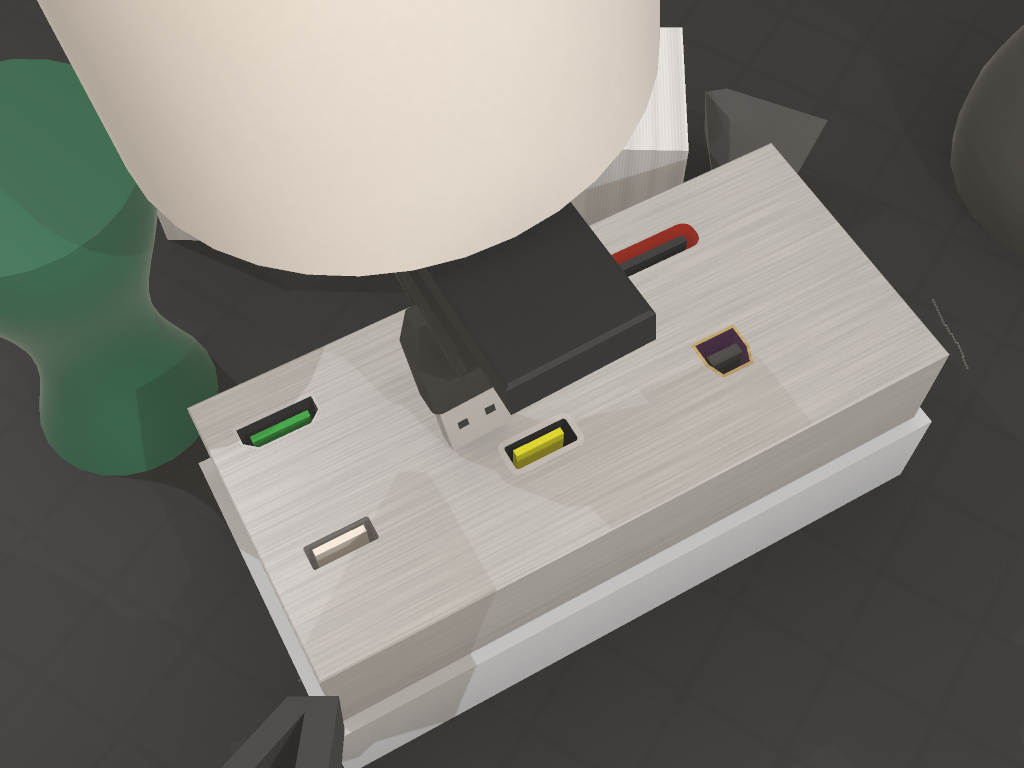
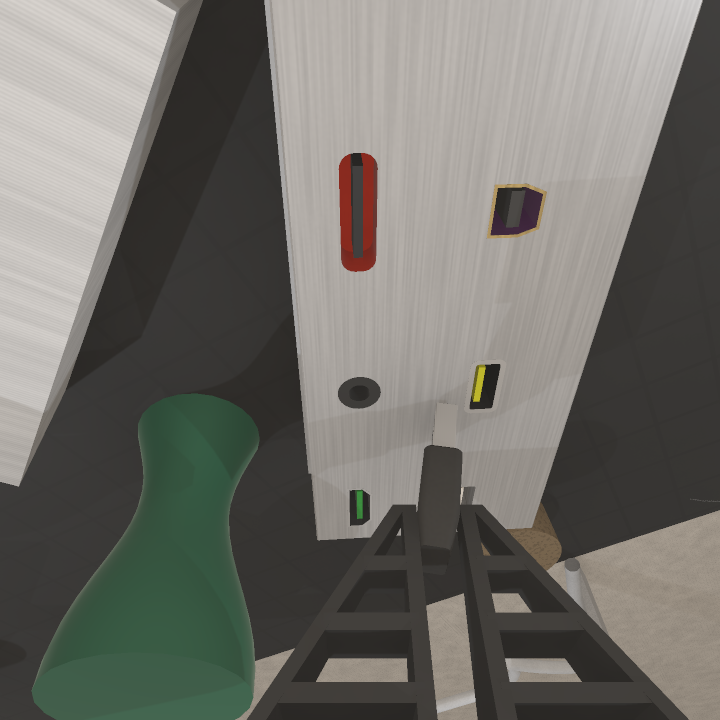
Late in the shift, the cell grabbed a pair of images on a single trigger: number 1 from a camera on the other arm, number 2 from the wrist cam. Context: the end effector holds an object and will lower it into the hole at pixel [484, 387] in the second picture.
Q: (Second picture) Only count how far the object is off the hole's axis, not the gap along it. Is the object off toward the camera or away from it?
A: away

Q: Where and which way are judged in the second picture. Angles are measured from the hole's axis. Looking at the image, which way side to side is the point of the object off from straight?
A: Right

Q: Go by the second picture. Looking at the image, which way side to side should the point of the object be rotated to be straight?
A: Left

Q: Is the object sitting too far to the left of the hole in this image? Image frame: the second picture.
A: Yes

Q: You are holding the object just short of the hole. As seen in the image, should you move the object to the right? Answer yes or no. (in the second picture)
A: Yes
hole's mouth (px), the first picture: (541, 443)
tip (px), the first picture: (477, 427)
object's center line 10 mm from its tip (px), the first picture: (465, 392)
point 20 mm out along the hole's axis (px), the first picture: (542, 387)
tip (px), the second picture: (444, 421)
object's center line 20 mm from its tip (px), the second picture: (438, 501)
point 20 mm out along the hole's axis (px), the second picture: (510, 461)
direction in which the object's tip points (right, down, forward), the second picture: [0.17, -0.69, 0.71]
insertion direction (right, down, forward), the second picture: [-0.07, -0.64, 0.77]
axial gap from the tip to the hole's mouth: 1.0 mm
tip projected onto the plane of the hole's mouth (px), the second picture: (443, 418)
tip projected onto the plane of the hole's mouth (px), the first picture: (477, 430)
